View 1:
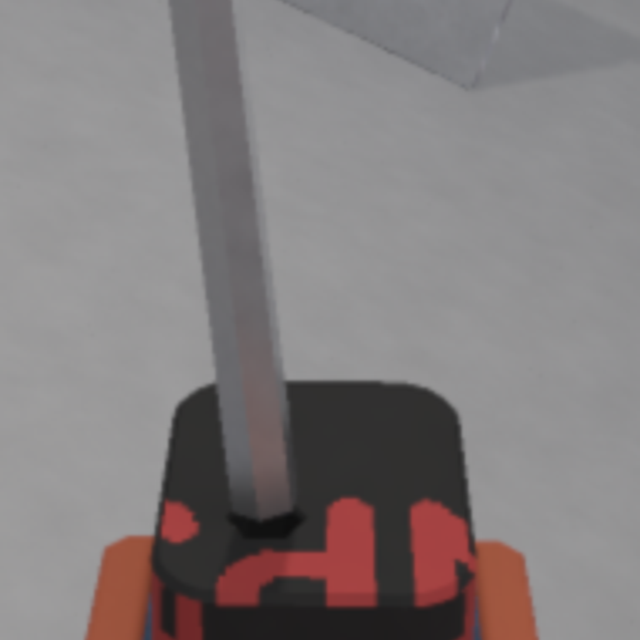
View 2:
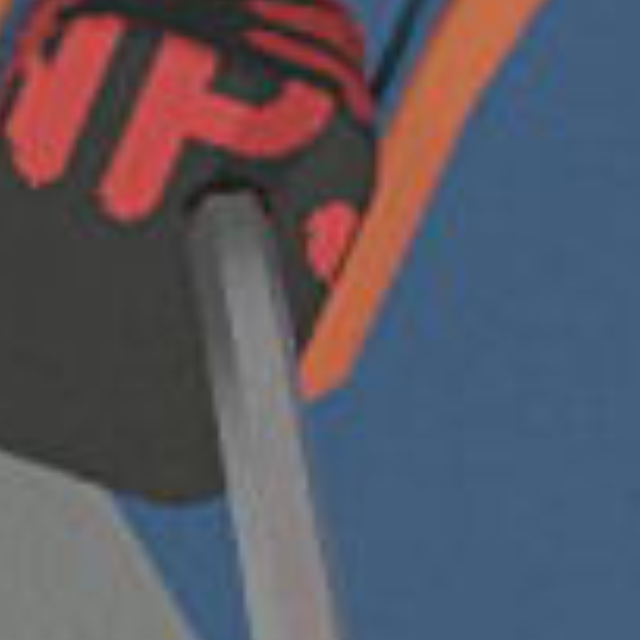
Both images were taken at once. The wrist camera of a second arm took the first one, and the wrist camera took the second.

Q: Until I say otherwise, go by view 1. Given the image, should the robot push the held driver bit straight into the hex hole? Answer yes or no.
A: No. Swing the held driver bit's back end 7 degrees right and 5 degrees to the near side, pivoting on its tip. Twist it 22 degrees clockwise, as seen from its back end. Then guide it straight in.
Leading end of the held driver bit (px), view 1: x=266, y=505
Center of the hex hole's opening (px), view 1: x=265, y=517
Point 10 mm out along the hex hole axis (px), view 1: x=267, y=359
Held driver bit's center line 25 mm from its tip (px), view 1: x=214, y=80
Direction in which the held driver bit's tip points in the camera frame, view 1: [0.10, 0.97, 0.22]
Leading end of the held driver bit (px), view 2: x=228, y=222
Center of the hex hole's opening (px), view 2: x=228, y=215
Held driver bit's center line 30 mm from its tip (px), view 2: x=299, y=615
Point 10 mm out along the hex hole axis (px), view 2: x=231, y=305
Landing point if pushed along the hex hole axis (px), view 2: x=228, y=216
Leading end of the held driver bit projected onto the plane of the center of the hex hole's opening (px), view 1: x=266, y=516
